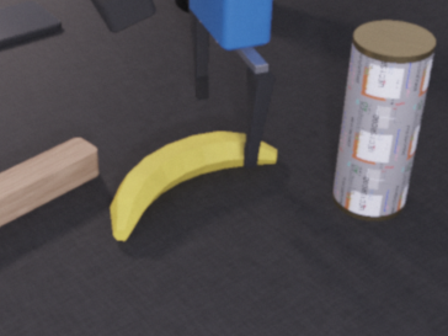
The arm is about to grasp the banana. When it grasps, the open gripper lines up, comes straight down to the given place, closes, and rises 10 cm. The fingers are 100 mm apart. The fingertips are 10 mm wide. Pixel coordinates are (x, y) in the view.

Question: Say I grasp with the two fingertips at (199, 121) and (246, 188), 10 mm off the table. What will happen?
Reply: It's held firmly, and lifts cleanly.
